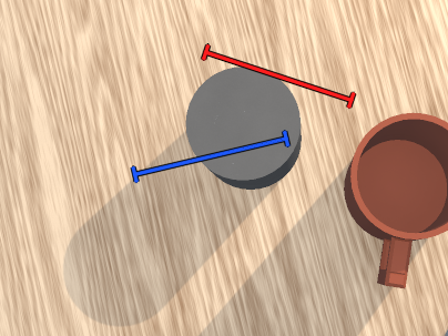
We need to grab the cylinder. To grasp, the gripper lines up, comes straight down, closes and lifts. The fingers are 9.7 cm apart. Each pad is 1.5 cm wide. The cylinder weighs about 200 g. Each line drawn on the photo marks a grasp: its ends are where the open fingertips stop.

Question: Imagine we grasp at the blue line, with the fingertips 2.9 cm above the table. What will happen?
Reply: A finger hits the cylinder on the way in.
